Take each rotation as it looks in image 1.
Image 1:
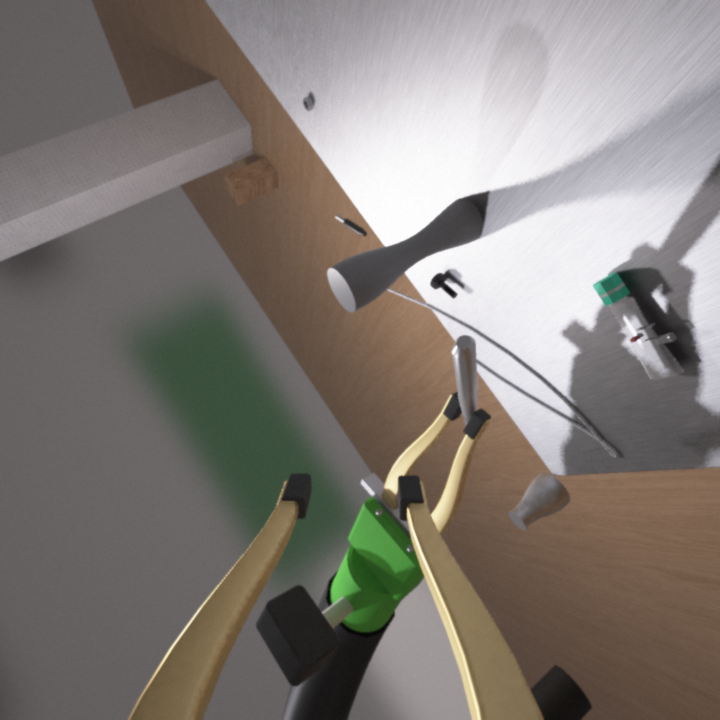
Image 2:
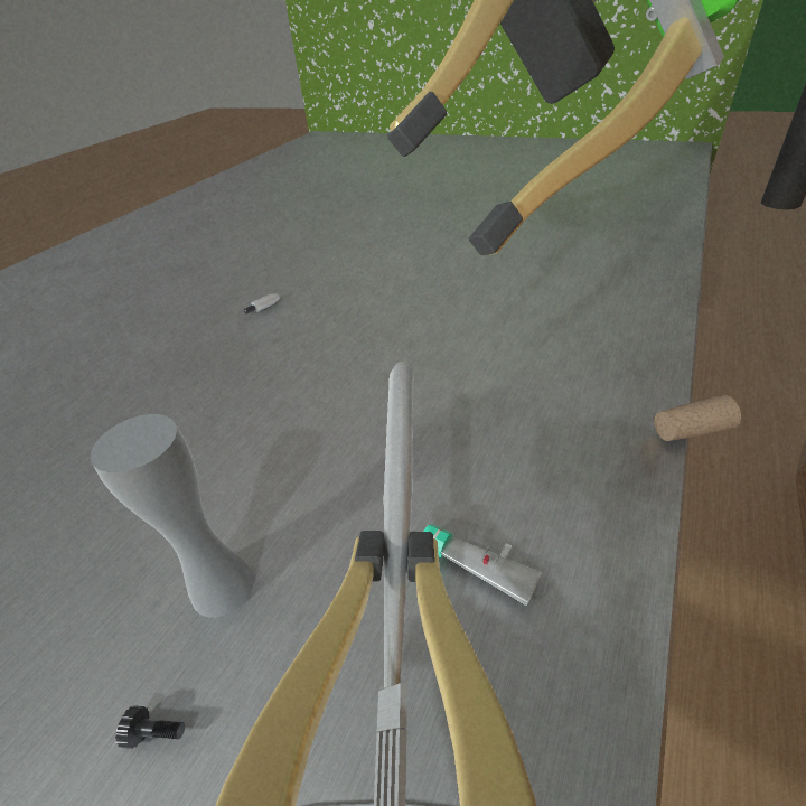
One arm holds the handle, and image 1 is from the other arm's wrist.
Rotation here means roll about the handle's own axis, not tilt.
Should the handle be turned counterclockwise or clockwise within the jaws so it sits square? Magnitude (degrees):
22° clockwise
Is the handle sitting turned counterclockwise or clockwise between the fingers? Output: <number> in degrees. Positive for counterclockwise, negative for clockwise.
22
